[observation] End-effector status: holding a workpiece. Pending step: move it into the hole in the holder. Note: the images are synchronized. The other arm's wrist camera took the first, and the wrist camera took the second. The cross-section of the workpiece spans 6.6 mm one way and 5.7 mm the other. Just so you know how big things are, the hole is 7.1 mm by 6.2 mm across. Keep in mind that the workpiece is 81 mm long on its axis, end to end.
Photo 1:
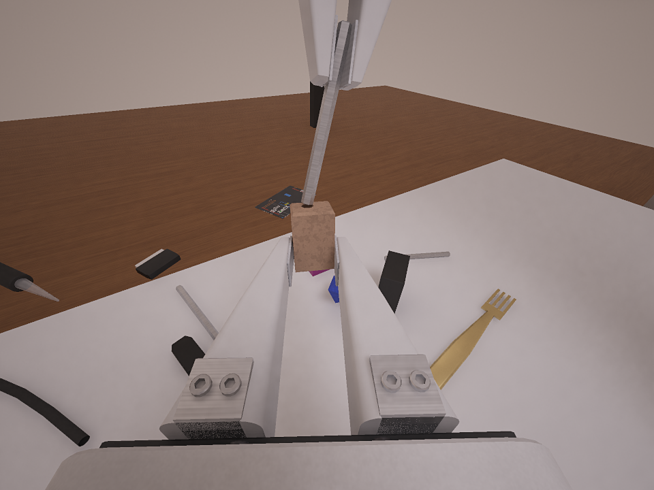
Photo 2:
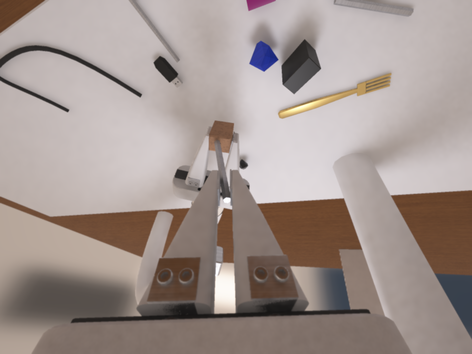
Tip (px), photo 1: (306, 203)
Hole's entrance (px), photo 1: (307, 206)
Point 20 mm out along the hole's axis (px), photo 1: (305, 168)
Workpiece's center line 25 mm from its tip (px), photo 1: (317, 156)
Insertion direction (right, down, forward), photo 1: [0.02, 0.89, 0.46]
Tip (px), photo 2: (217, 142)
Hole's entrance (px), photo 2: (217, 143)
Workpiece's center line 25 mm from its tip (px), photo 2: (219, 155)
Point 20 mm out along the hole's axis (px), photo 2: (213, 154)
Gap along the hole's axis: 0.0008 m
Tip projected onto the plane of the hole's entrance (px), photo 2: (217, 141)
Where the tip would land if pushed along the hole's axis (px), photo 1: (306, 205)
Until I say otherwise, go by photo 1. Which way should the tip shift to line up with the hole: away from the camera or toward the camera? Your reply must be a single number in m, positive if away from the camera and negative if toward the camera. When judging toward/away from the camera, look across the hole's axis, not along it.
-0.0015
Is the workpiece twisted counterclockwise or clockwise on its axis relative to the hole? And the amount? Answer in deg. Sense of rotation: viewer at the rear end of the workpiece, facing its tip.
Unclear from this view: somewhere between 41 degrees clockwise and 3 degrees clockwise. I'd look again from closer, or from another side.
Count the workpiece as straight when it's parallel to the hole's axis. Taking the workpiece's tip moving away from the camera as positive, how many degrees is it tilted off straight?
-4°
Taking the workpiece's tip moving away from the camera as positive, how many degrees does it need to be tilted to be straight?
4°
